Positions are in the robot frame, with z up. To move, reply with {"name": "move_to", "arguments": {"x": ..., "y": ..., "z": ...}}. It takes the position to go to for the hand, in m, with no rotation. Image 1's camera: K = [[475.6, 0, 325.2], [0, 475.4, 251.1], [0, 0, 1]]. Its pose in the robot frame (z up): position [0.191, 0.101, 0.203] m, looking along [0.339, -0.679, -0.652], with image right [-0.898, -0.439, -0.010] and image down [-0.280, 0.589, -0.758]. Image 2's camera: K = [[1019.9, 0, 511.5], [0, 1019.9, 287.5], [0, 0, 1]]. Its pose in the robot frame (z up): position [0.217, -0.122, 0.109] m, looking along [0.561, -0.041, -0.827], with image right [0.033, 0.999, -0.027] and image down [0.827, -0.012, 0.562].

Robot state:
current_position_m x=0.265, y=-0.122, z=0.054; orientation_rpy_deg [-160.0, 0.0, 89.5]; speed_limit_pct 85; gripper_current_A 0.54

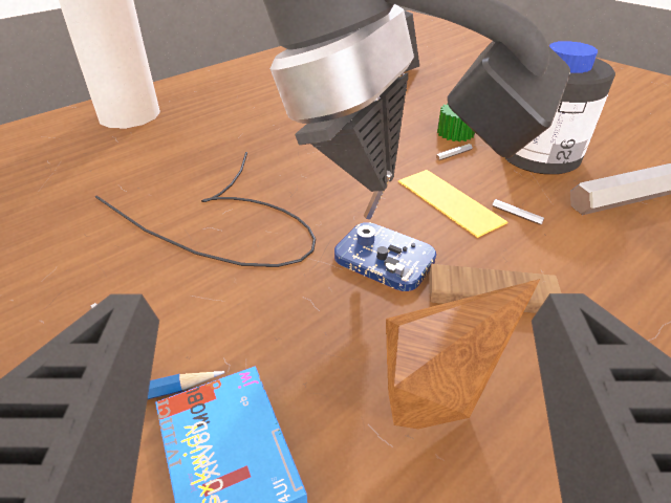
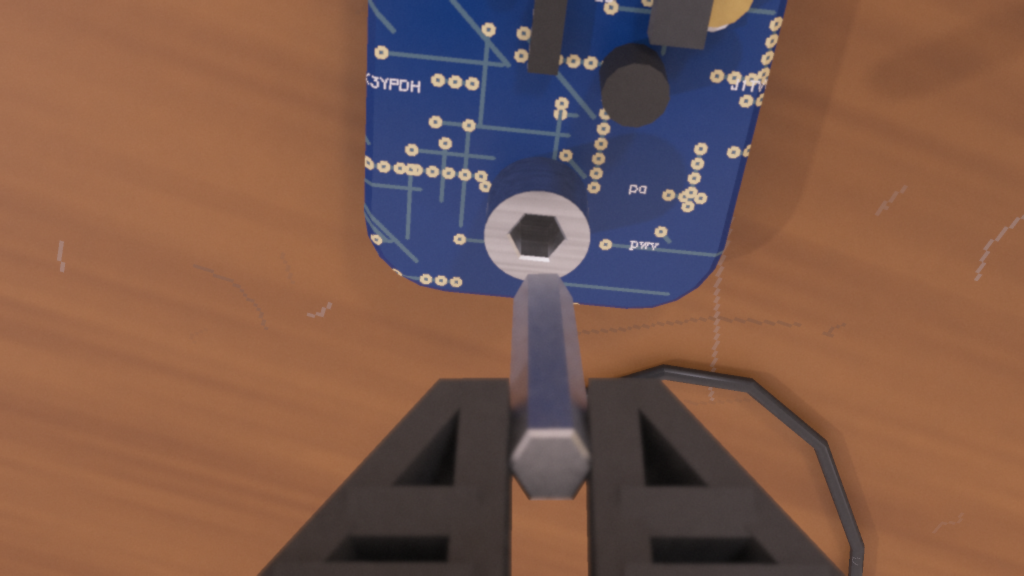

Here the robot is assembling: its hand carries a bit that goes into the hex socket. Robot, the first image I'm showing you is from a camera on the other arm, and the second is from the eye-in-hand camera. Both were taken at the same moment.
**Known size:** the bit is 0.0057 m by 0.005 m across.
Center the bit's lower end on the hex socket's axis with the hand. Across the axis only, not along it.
{"name": "move_to", "arguments": {"x": 0.266, "y": -0.123, "z": 0.054}}
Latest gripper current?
0.54 A
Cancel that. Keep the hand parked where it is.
{"name": "move_to", "arguments": {"x": 0.265, "y": -0.122, "z": 0.054}}
